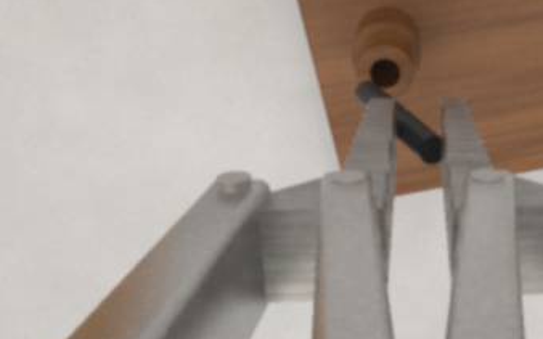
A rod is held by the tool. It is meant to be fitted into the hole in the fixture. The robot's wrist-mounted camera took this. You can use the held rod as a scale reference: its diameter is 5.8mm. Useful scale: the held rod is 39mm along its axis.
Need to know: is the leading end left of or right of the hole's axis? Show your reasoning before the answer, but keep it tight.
Leading end at (366, 92), hole at (385, 73)
Gap along the axis ≈ 9.3 mm
Pushed straight in, it lands at (368, 81)
Its miss has a component of 15.8 px left
Scale that way ≈ 4.25 px/mm
Offset = 15.8 / 4.25 = 3.7 mm
=> Left
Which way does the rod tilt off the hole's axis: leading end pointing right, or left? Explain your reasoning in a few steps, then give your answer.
Leading end at (366, 92)
30 mm back along its center line: (415, 135)
If it were straight, that would be at (360, 138)
The difference has a component of 54.9 px right
At about 5.18 px/mm, that's 54.9 / 5.18 = 10.6 mm
Its back end leans asin(10.6 / 30) = 21° that way, so its leading end points left
=> Left
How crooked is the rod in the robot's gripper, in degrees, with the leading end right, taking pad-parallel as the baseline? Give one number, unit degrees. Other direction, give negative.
-22
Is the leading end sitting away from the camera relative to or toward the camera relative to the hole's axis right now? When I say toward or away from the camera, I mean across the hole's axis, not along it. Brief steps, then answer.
Leading end at (366, 92), hole at (385, 73)
Gap along the axis ≈ 9.3 mm
Pushed straight in, it lands at (368, 81)
Its miss has a component of 9.8 px away from the camera
Scale that way ≈ 4.01 px/mm
Offset = 9.8 / 4.01 = 2.4 mm
=> Away
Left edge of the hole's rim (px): (369, 71)
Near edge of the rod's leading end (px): (367, 80)
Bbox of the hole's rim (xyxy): [369, 58, 400, 88]
